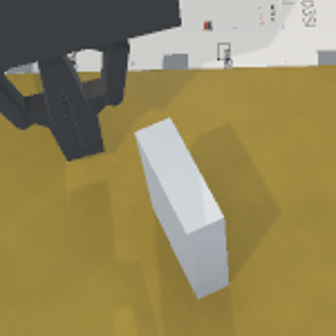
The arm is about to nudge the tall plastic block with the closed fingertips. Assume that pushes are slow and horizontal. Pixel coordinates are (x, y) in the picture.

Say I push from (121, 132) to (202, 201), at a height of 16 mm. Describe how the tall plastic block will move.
It slides, and turns clockwise by about 15° (seen from above).
